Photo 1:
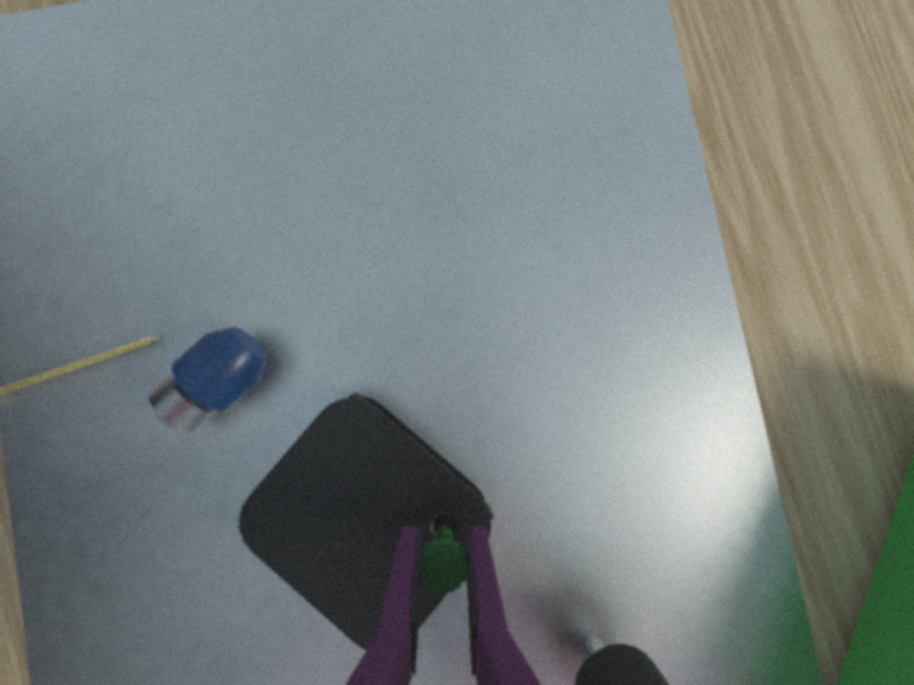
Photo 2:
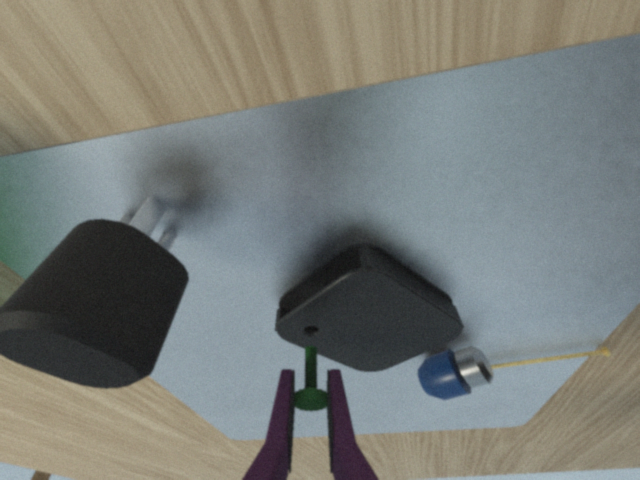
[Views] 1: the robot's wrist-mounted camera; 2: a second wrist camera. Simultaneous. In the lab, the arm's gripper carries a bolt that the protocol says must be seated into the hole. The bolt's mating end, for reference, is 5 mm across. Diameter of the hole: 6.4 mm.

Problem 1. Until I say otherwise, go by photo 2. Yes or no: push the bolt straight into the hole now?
Yes. It's lined up and straight, so slide it straight in.
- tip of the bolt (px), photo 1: (443, 534)
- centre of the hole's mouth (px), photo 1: (443, 526)
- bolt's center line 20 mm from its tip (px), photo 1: (443, 566)
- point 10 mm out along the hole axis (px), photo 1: (443, 539)
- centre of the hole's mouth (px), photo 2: (311, 331)
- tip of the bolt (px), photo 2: (311, 348)
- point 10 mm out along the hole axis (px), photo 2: (311, 354)
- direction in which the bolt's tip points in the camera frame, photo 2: [0.00, -0.67, 0.74]
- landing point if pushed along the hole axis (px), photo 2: (311, 331)
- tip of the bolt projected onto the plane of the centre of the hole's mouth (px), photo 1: (443, 525)
